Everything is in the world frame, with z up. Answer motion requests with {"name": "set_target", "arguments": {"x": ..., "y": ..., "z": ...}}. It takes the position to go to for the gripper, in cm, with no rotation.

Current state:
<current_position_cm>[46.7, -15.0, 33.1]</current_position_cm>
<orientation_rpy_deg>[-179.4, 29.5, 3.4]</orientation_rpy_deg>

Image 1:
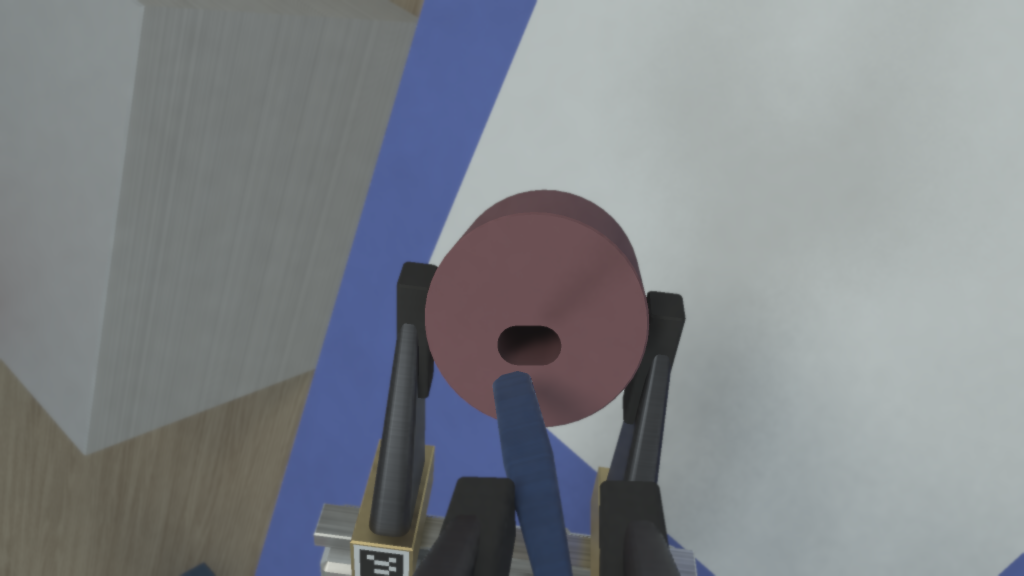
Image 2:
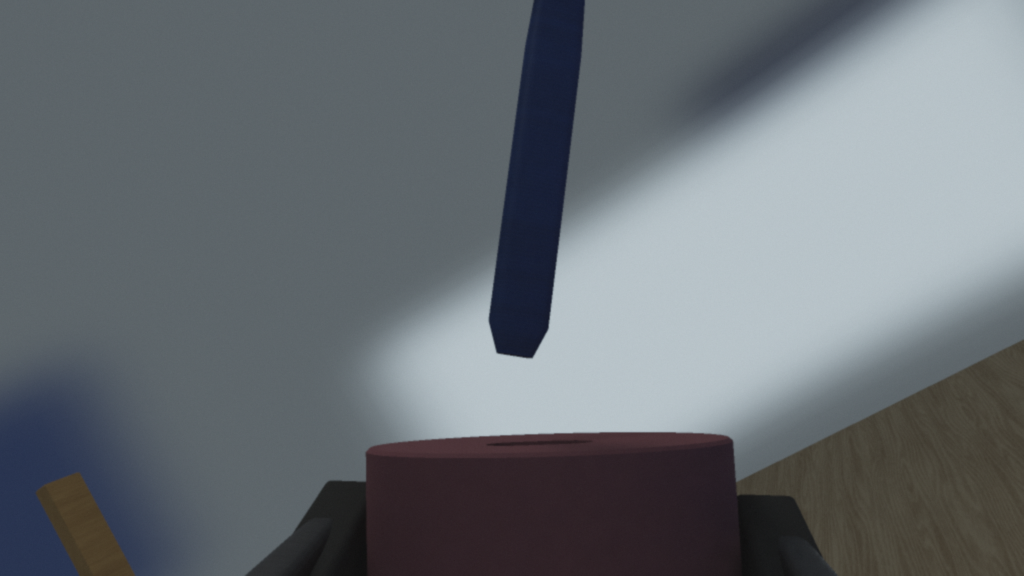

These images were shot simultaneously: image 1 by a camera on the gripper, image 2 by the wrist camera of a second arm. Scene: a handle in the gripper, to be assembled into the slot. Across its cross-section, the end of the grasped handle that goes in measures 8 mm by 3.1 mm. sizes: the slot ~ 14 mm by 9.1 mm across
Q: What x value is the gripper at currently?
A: 46.7
